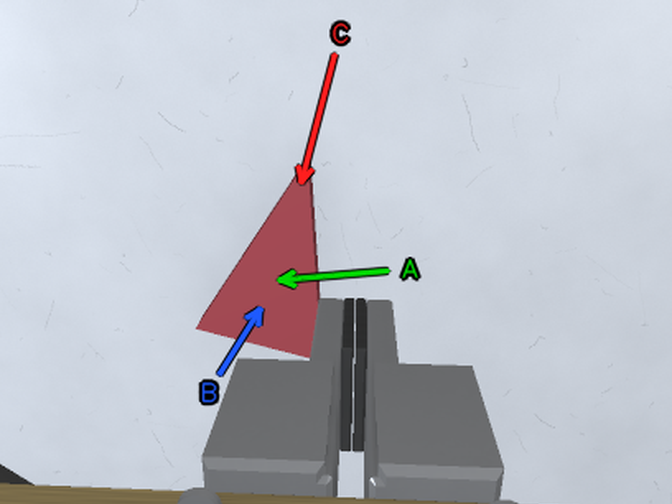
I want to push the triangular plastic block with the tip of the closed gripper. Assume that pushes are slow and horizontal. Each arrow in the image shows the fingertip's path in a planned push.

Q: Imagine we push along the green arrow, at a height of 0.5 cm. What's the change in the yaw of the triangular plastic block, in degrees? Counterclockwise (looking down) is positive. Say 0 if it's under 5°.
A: 0

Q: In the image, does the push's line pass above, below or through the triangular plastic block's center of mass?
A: Through it

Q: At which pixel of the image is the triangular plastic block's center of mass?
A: [276, 281]

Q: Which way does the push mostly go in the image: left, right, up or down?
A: left

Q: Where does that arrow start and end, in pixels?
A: From [387, 270] to [280, 279]
